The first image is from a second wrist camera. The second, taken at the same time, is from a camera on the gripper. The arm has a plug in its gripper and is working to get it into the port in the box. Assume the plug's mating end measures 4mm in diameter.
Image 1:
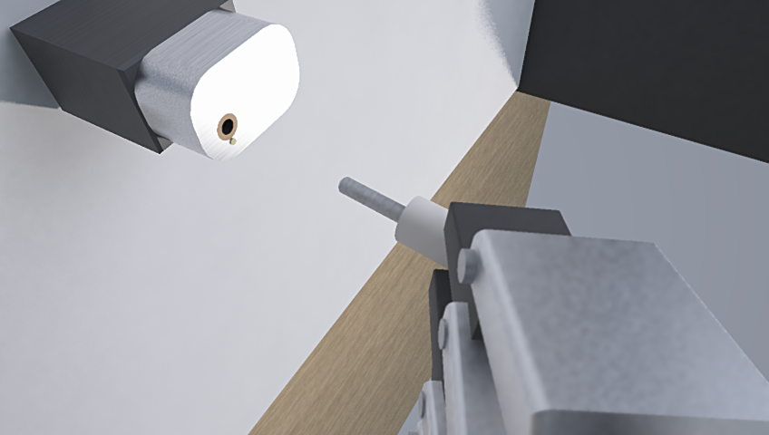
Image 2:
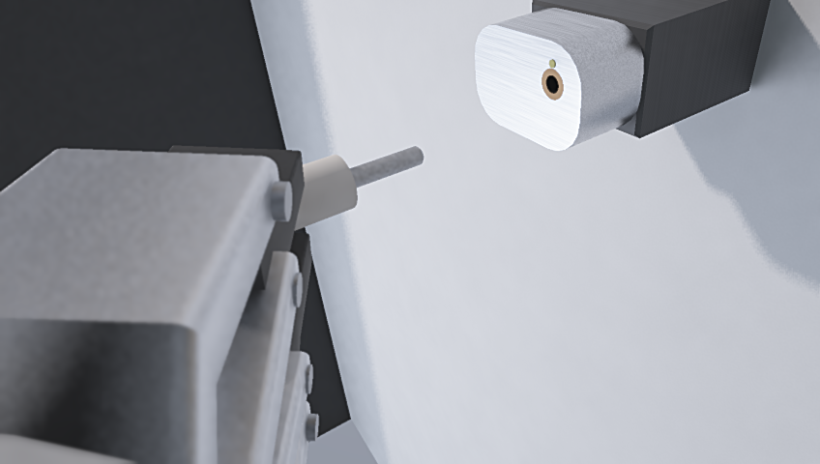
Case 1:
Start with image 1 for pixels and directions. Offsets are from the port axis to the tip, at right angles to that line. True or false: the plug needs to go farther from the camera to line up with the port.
True
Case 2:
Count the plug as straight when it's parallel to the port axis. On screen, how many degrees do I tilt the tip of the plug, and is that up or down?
5°, down
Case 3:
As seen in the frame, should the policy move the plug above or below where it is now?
Above
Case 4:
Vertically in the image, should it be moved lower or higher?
Higher
